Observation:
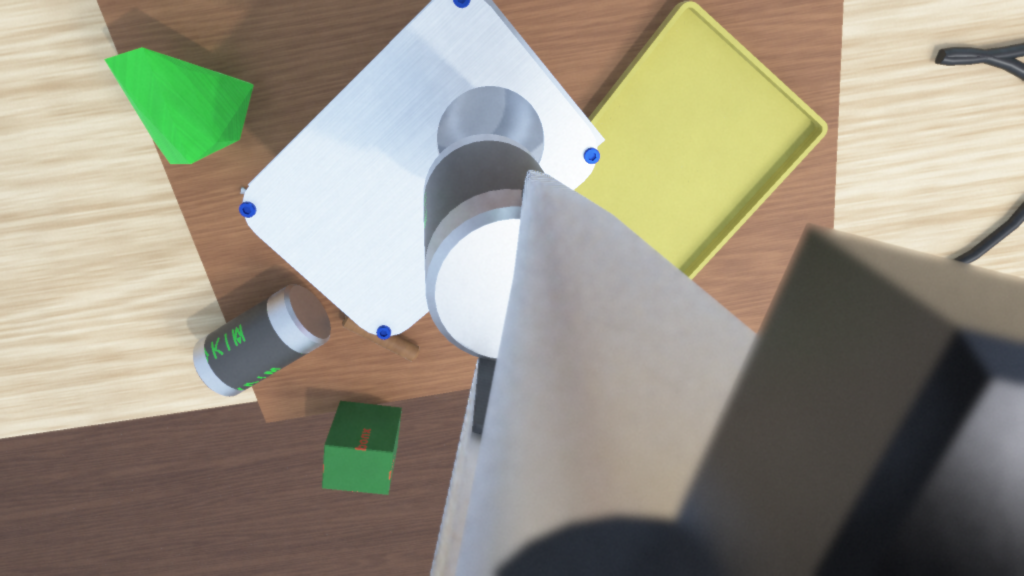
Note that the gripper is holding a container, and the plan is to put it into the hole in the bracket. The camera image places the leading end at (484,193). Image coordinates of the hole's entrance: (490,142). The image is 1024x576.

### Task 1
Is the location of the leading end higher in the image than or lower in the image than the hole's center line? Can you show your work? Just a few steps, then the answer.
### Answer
Leading end at (484,193), hole at (490,142)
Gap along the axis ≈ 38.3 mm
Pushed straight in, it lands at (484,165)
Its miss has a component of 22.6 px down in the image
Scale that way ≈ 2.77 px/mm
Offset = 22.6 / 2.77 = 8.2 mm
Final answer: Lower
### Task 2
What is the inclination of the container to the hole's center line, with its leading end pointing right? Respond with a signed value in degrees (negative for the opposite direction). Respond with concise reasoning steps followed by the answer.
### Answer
Leading end at (484,193)
50 mm back along its center line: (504,259)
If it were straight, that would be at (485,250)
The difference has a component of 18.2 px right
At about 4.2 px/mm, that's 18.2 / 4.2 = 4.3 mm
Its tail end leans asin(4.3 / 50) = 5° that way, so its leading end points left
Final answer: -5
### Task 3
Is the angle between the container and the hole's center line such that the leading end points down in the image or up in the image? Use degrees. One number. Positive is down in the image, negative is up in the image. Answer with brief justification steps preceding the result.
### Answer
Leading end at (484,193)
50 mm back along its center line: (504,259)
If it were straight, that would be at (485,250)
The difference has a component of 9.7 px down in the image
At about 3.92 px/mm, that's 9.7 / 3.92 = 2.5 mm
Its tail end leans asin(2.5 / 50) = 3° that way, so its leading end points up in the image
Final answer: -3
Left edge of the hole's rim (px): (436,142)
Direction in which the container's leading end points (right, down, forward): [-0.13, -0.45, 0.88]
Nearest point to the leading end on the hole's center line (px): (492,167)
